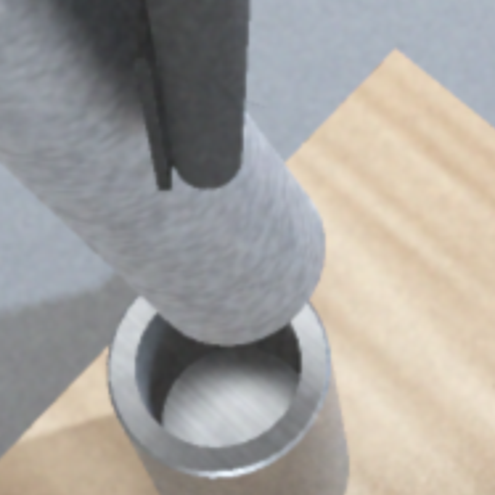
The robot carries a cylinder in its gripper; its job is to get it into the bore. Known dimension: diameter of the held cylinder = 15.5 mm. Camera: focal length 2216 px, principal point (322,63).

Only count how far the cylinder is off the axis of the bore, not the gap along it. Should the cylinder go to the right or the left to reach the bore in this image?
The left
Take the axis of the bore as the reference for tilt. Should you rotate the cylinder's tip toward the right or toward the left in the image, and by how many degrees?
Toward the left, 10.6°
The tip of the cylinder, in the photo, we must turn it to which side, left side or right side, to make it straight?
left
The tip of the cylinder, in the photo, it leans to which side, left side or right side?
right
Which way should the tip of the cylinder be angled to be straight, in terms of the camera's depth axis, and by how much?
Away from the camera, 4.4°
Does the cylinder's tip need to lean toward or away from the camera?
It needs to lean away from the camera.
